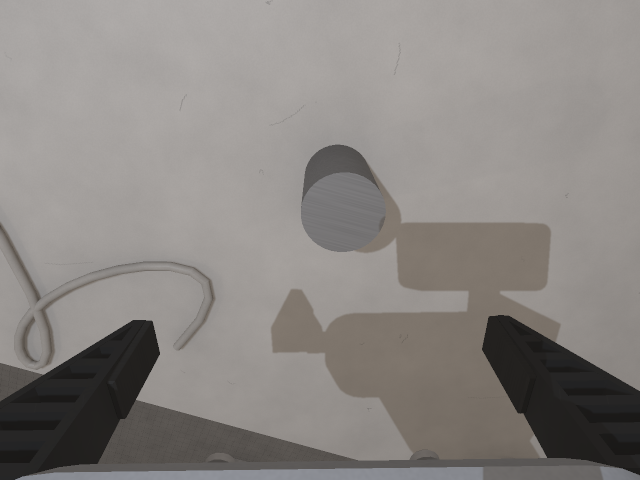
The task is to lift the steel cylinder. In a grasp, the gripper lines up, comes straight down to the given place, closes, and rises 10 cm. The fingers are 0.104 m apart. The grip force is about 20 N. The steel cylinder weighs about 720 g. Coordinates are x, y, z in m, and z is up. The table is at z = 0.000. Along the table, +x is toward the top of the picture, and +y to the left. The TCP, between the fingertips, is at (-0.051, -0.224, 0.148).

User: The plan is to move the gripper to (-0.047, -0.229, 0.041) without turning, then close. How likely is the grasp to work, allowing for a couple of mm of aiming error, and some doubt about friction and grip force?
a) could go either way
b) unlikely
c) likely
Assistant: c

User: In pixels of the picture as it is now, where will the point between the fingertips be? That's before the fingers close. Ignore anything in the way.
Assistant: (328, 206)
